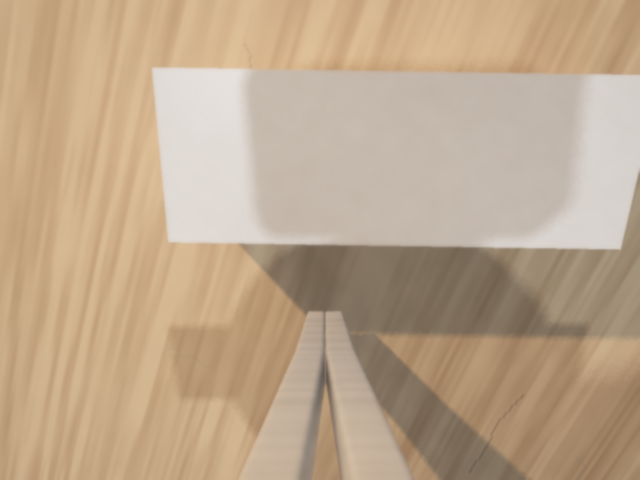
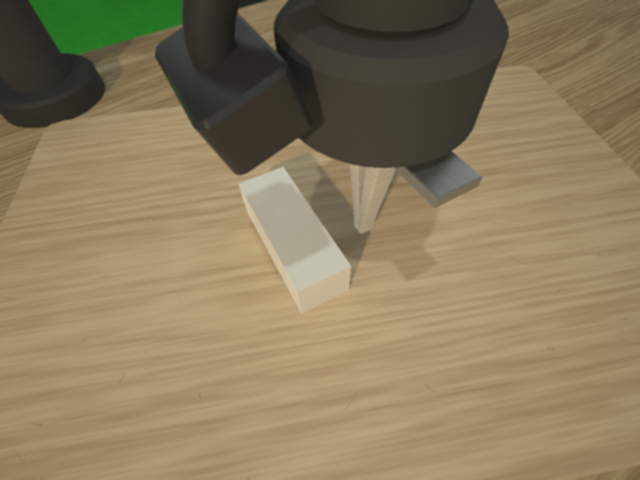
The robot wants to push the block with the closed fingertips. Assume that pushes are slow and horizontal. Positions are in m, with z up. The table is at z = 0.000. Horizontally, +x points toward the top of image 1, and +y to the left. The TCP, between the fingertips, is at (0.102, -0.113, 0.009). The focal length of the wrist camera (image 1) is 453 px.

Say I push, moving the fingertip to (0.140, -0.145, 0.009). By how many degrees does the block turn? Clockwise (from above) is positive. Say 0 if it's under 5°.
-19

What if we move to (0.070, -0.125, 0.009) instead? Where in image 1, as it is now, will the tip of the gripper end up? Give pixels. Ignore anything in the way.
(369, 434)

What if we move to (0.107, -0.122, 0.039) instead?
(376, 388)

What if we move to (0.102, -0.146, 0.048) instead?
(525, 445)
